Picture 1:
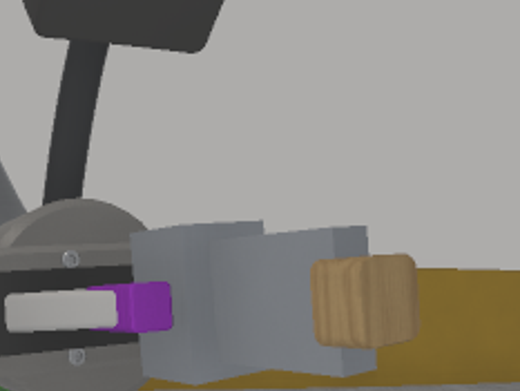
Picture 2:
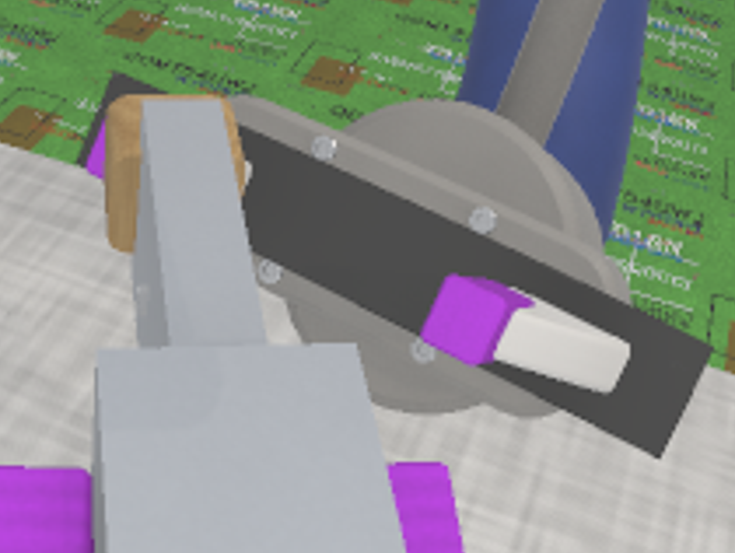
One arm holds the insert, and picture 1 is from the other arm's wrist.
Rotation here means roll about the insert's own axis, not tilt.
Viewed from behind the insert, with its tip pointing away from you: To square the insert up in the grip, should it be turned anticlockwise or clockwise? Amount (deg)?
3 degrees anticlockwise
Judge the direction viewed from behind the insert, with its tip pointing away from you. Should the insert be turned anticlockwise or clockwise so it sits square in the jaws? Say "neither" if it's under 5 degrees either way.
neither
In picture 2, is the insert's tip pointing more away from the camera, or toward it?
away
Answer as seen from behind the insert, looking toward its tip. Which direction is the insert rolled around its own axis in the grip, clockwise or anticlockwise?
clockwise
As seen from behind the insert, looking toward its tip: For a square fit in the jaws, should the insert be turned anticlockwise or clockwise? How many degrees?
3 degrees anticlockwise
